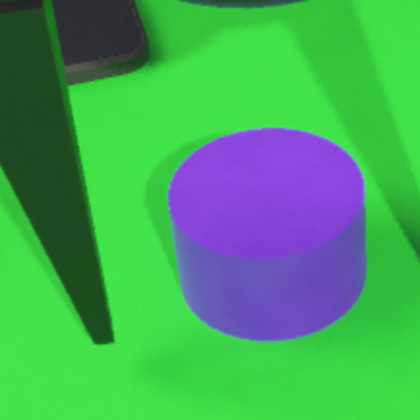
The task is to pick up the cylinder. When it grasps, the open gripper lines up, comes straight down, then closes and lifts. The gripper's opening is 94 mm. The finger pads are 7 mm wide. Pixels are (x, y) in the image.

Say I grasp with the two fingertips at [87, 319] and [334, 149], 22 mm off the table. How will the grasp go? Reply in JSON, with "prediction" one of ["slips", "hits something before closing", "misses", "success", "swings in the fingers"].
{"prediction": "success"}
